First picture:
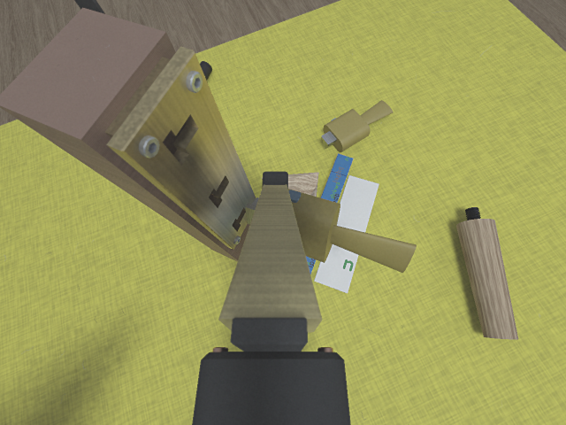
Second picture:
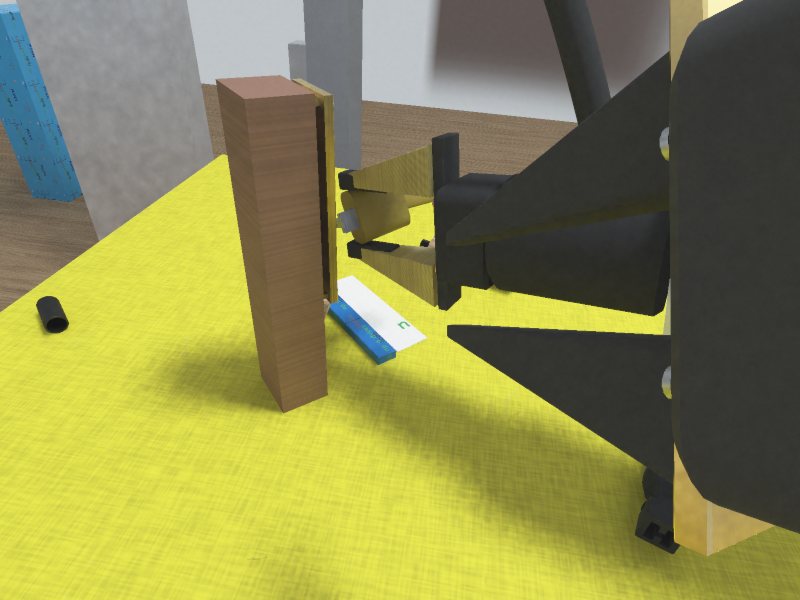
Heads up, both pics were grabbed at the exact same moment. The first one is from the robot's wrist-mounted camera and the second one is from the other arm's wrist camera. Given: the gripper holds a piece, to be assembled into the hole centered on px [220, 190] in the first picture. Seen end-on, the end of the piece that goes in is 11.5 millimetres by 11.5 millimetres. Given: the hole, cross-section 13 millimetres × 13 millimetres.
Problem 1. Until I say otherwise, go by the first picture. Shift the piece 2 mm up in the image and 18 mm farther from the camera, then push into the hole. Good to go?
Not yet. That move goes the wrong way. Tilt the piece's tail end 4° down in the image and 6° farther from the camera, pivoting on its tip. Roll it 25° counterclockwise, as seen from its tail end. Move the piece 2 mm up in the image and 18 mm closer to the camera. Then slide it straight in.
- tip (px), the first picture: [251, 208]
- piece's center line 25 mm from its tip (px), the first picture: [297, 223]
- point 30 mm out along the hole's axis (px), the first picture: [281, 216]
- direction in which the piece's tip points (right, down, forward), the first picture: [-0.91, -0.29, 0.30]
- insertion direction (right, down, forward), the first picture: [-0.91, -0.37, 0.20]
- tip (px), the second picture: [338, 223]
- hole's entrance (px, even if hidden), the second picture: [322, 199]
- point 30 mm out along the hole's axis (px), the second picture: [371, 189]
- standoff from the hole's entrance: 11 mm
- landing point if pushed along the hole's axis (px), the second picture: [321, 227]
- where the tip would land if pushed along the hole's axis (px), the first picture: [233, 200]
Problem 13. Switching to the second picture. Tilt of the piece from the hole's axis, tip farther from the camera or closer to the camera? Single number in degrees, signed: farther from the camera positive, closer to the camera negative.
+1
